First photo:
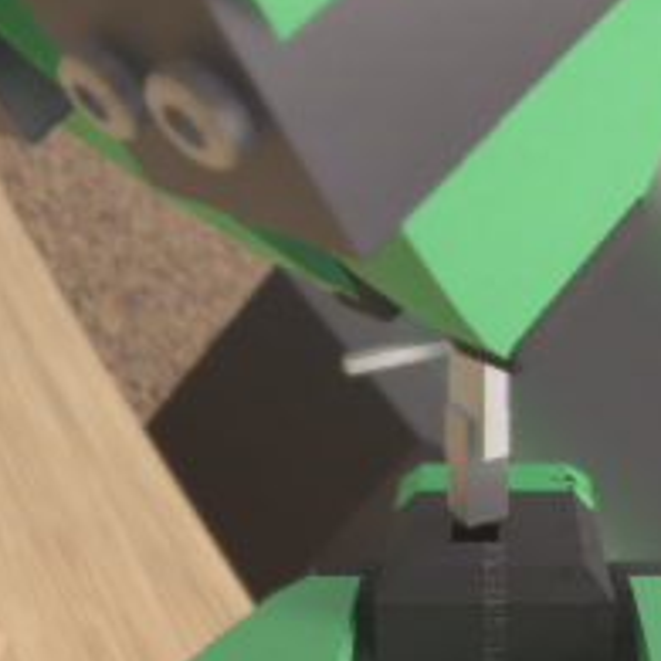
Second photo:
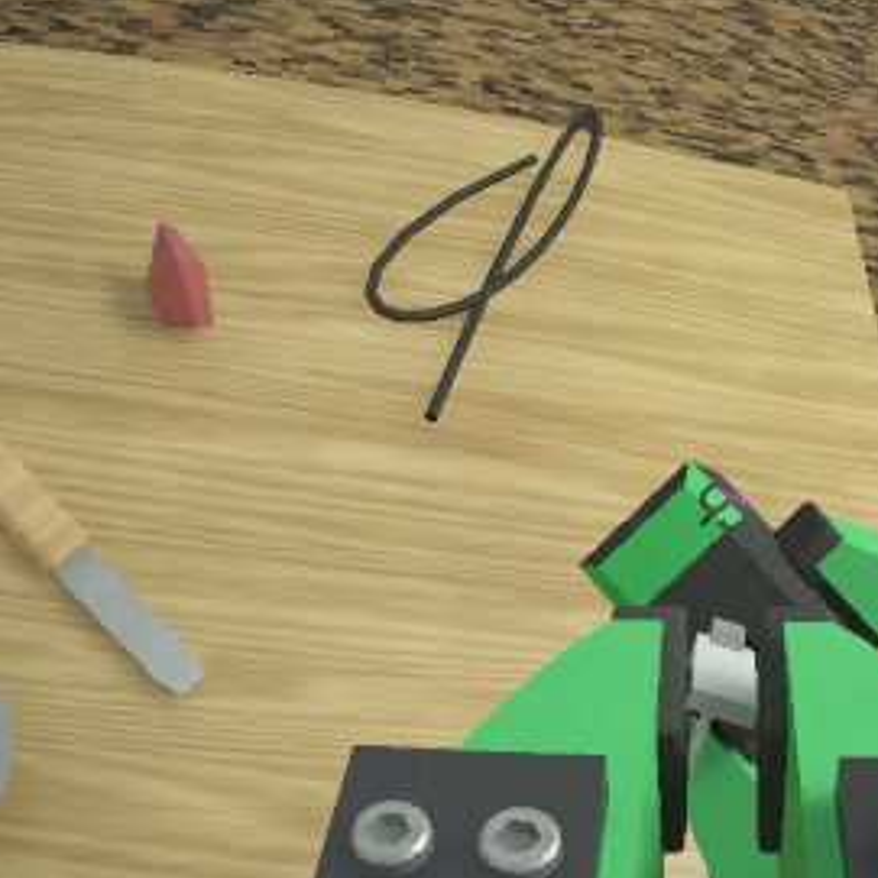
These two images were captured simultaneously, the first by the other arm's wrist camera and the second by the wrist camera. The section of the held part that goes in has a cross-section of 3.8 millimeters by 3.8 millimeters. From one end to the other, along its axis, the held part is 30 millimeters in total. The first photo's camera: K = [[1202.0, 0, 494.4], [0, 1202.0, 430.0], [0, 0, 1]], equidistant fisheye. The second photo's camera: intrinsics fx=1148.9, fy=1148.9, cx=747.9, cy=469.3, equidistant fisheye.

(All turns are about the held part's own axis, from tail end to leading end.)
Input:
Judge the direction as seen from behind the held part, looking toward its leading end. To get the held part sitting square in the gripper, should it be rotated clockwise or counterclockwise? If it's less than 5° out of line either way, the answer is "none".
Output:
Counterclockwise
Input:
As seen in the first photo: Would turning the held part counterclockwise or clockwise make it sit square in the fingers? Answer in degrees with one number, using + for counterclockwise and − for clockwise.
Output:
19
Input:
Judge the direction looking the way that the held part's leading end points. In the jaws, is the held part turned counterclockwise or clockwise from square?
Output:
Clockwise
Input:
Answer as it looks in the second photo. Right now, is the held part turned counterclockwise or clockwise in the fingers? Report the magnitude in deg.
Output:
19° clockwise
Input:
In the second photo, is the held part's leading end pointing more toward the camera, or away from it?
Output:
Away
